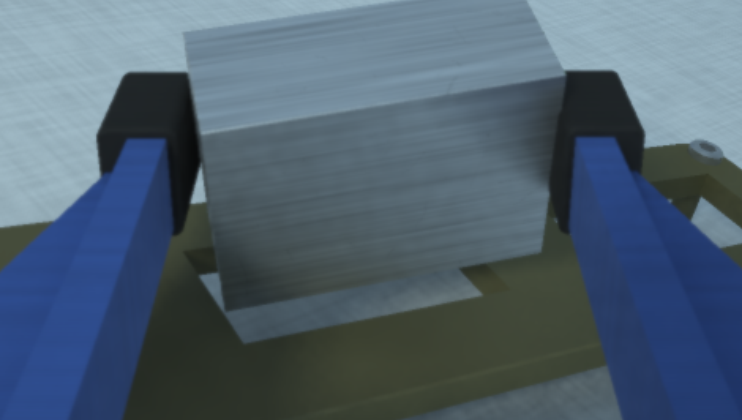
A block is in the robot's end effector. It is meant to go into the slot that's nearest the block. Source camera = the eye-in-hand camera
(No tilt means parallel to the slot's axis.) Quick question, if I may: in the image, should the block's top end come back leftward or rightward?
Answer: It should come back 11° rightward.
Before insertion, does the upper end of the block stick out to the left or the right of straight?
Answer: left
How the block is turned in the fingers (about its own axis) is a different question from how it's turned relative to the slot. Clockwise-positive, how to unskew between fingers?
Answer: +13°
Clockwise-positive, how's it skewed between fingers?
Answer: -13°
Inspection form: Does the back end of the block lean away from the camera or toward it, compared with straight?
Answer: The back end leans 18° toward the camera.
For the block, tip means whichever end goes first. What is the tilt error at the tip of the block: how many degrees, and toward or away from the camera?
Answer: 18° away from the camera
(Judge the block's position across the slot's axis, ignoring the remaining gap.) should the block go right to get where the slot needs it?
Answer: no
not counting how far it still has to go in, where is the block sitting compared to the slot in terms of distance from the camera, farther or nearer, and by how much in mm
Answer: nearer, 3.9 mm
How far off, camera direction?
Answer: 3.9 mm too close to the camera.
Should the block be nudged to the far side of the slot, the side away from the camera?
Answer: Yes
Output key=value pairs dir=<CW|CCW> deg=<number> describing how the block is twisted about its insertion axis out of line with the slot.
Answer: dir=CW deg=17
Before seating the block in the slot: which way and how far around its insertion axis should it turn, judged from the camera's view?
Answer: counterclockwise 17°
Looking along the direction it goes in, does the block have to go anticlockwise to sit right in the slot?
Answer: Yes
